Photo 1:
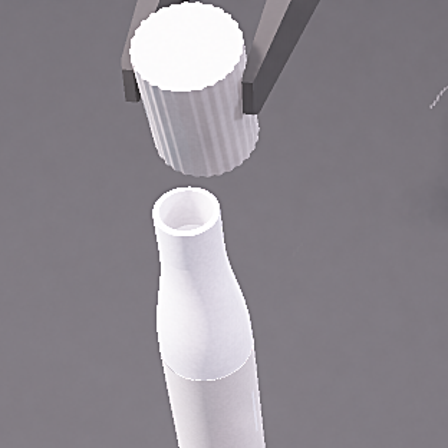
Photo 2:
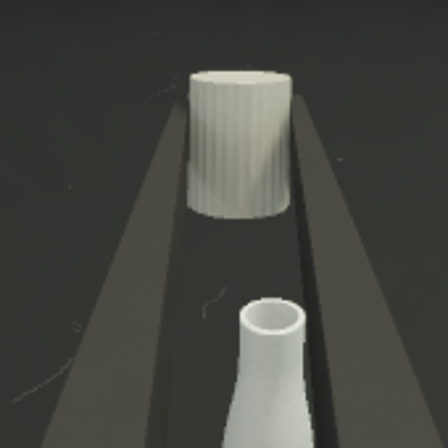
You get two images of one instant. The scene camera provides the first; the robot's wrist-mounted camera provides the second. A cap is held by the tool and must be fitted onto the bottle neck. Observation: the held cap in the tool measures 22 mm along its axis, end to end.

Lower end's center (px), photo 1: [206, 133]
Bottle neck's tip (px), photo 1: [186, 210]
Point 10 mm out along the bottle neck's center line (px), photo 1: [180, 171]
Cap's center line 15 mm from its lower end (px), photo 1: [193, 76]
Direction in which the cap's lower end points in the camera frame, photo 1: [0.03, 0.46, 0.89]
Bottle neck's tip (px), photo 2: [272, 315]
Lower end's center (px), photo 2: [238, 204]
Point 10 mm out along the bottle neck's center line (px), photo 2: [273, 269]
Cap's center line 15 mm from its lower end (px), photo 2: [239, 119]
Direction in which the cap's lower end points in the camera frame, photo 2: [-0.01, 1.00, 0.08]
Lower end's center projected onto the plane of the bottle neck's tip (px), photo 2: [237, 309]
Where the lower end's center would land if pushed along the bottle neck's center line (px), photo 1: [218, 222]
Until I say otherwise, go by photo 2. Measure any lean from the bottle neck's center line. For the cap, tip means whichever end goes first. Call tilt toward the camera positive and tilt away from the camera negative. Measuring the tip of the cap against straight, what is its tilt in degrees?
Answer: +10°
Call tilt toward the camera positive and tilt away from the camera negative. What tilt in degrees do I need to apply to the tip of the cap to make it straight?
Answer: -10°
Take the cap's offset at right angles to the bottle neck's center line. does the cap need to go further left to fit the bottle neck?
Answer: no
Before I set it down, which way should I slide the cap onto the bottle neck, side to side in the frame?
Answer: Right
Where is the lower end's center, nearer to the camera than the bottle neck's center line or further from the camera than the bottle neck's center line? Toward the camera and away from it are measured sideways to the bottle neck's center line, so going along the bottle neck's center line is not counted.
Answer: Further
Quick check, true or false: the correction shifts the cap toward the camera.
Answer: True
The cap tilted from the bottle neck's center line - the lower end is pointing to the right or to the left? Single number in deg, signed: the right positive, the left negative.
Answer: 0
